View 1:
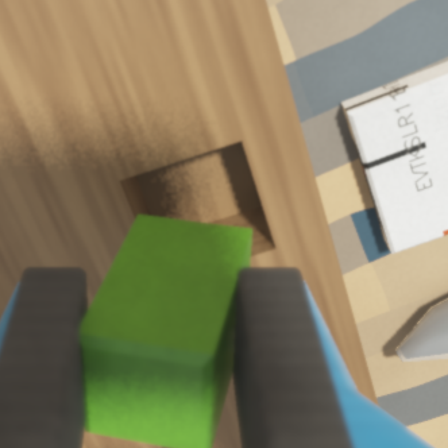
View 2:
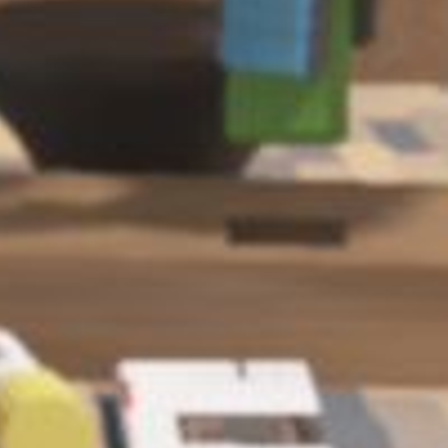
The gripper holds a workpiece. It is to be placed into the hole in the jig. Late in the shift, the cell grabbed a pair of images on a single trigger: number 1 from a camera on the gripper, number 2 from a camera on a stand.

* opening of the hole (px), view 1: (199, 215)
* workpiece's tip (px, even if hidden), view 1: (195, 264)
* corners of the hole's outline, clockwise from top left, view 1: (119, 180), (241, 140), (276, 248), (161, 283)
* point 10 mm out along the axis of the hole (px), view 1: (203, 248)
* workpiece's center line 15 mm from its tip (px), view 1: (168, 335)
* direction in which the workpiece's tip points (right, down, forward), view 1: [0.25, -0.57, 0.78]
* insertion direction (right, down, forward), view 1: [-0.01, -0.50, 0.86]
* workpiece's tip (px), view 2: (288, 142)
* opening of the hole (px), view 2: (286, 233)
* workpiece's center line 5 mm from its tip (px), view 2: (288, 110)
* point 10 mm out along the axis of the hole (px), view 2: (288, 168)
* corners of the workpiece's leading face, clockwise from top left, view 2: (234, 140), (316, 139), (341, 145), (260, 146)
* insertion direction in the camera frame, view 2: [-0.03, 0.98, 0.19]
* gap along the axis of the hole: 1.4 cm
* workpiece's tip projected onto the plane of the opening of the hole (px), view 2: (285, 231)
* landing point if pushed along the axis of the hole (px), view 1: (191, 218)
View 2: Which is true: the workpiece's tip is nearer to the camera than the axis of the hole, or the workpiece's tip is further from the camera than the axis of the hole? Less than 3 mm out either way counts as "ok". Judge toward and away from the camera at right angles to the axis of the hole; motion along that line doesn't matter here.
ok
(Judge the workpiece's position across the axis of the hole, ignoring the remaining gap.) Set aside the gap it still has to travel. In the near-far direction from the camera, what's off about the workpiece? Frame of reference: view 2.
It's too far from the camera.
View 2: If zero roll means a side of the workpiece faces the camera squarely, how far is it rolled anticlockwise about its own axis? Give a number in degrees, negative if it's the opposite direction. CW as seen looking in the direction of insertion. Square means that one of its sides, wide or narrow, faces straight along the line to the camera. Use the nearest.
-17
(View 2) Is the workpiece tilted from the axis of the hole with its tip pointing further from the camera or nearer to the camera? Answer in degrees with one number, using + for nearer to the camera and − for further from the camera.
16
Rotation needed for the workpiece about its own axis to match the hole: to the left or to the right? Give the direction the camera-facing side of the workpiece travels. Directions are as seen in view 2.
right
